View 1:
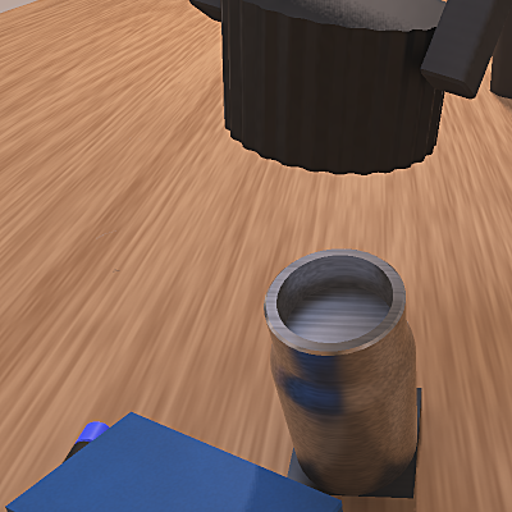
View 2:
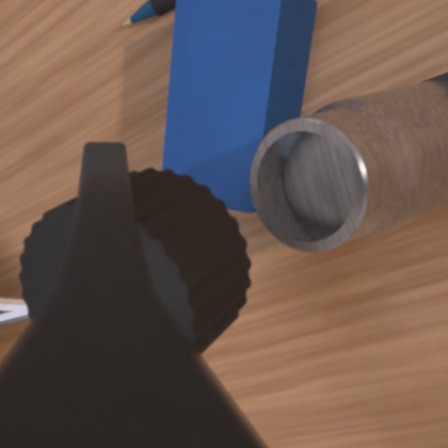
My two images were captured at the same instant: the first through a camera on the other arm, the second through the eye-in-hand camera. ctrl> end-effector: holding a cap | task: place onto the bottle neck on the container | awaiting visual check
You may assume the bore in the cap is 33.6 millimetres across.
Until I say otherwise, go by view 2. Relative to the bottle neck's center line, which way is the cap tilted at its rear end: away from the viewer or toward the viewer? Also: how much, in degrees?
12° toward
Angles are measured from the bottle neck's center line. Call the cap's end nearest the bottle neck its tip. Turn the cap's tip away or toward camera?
toward
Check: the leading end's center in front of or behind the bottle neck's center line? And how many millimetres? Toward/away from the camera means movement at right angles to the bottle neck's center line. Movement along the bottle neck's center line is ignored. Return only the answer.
1 mm behind
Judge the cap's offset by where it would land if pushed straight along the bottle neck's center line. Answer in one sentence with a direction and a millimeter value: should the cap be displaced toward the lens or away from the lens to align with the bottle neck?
It should be displaced 1 mm toward the lens.
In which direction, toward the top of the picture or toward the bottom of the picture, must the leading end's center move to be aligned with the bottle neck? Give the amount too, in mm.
5 mm up
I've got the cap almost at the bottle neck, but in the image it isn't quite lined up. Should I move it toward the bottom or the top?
top
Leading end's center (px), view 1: x=333, y=126
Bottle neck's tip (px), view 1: x=335, y=296
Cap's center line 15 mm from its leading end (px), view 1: x=339, y=43
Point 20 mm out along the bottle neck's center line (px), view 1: x=326, y=235
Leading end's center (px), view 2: x=164, y=259
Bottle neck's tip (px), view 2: x=302, y=187
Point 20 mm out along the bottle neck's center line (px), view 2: x=250, y=205
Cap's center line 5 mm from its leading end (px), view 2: x=151, y=268
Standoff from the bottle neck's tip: 49 mm
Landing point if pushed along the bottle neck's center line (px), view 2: x=303, y=207
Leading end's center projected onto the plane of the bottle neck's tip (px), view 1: x=355, y=300
